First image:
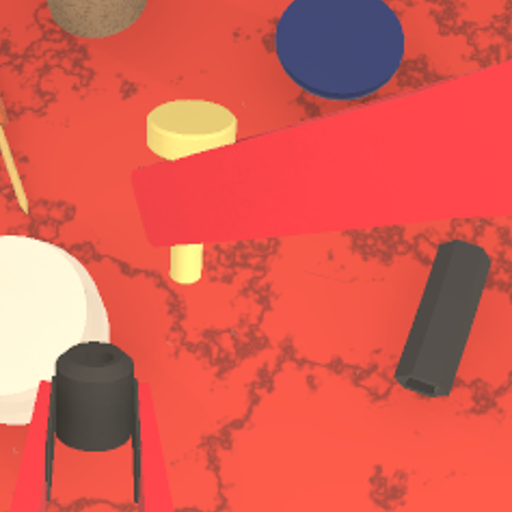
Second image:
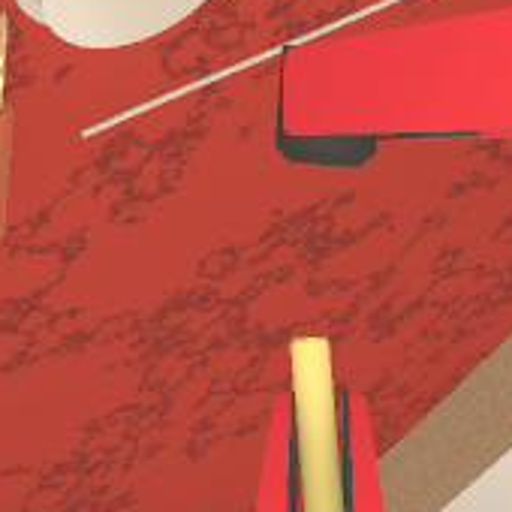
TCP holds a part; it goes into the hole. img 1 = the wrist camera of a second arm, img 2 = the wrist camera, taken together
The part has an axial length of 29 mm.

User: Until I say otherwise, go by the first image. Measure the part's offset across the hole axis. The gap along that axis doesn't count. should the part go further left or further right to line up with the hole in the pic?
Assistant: further left
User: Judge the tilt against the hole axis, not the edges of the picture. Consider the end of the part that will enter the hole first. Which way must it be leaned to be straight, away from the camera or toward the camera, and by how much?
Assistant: Toward the camera, 13°
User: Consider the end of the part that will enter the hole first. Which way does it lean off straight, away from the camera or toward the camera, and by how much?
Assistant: Away from the camera, 13°
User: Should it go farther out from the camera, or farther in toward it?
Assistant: Farther out from the camera, 14.8 mm.
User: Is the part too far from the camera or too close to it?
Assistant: Too close to the camera, by 14.8 mm.
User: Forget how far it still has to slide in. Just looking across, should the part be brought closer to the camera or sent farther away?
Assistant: farther away
